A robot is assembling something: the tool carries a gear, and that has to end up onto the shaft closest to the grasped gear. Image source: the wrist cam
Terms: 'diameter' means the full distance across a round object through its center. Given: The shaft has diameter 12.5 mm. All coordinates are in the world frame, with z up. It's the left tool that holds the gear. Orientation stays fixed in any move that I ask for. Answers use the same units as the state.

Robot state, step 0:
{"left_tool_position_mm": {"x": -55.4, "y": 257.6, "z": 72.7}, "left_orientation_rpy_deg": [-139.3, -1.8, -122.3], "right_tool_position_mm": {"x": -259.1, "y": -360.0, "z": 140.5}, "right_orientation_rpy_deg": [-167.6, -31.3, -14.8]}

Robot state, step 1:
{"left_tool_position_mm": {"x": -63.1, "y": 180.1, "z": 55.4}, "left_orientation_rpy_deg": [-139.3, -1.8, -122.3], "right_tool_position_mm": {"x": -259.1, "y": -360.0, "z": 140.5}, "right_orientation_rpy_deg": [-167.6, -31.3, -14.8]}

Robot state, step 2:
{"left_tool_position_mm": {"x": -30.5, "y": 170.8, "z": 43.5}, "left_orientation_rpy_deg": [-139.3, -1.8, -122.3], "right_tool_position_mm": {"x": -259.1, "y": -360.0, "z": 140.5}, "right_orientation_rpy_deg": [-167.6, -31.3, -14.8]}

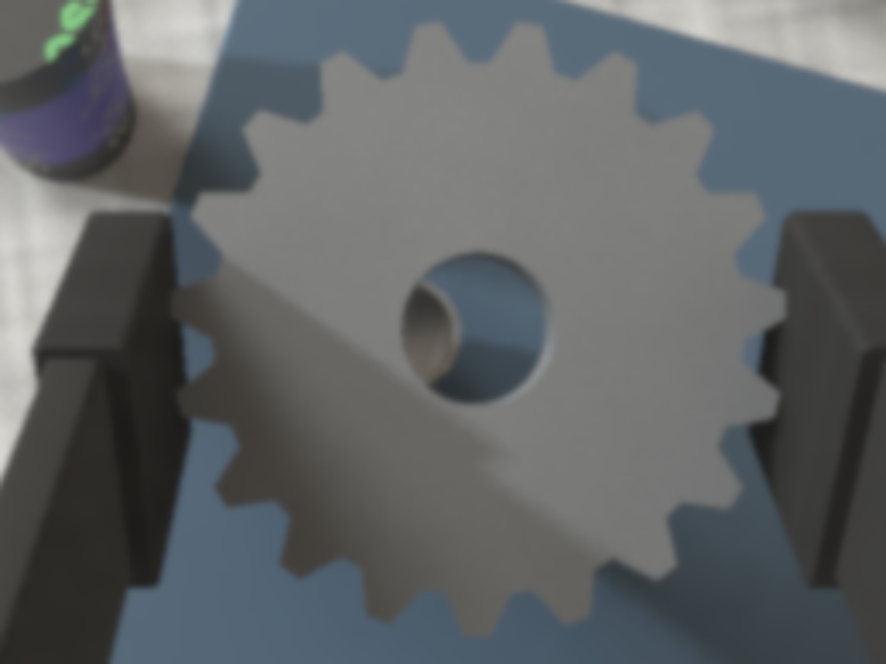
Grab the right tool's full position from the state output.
{"x": -259.1, "y": -360.0, "z": 140.5}
